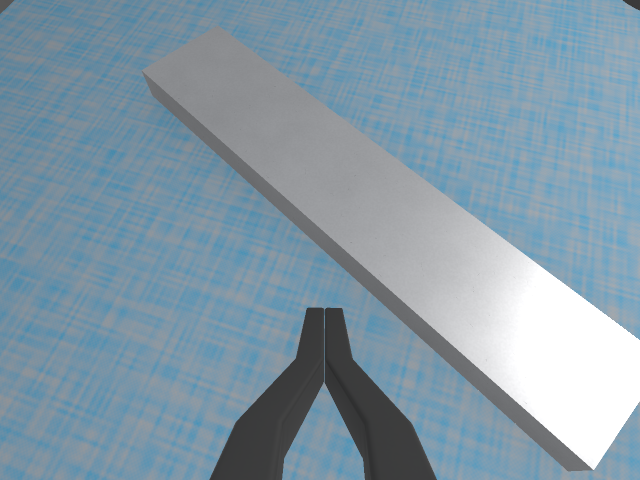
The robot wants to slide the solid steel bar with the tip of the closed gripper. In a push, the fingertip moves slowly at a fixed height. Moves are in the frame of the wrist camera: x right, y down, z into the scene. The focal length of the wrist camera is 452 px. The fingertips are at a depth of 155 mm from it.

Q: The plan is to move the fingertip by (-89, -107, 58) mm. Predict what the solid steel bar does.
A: It slides along with almost no turn.

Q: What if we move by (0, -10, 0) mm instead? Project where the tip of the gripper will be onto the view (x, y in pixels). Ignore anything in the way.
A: (325, 291)
